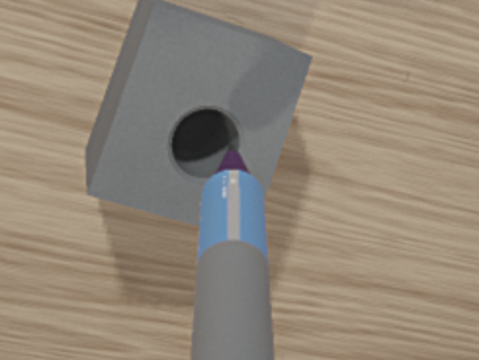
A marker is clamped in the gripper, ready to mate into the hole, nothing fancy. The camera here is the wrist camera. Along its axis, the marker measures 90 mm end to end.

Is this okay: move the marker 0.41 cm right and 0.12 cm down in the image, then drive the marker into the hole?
No. That move goes the wrong way. Tilt the marker's rear end 12° right and 16° up in the image, pivoting on its leading end. Shift the marker 0.41 cm left and 0.12 cm down in the image. Then slide it straight in.
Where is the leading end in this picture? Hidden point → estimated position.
[232, 146]
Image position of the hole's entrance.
[206, 144]
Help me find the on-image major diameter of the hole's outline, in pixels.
71
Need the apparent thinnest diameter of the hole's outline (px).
67
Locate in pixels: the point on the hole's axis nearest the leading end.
[212, 153]
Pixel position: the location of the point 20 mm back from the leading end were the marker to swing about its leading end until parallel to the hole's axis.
[257, 178]
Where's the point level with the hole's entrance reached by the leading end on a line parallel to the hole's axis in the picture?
[226, 137]
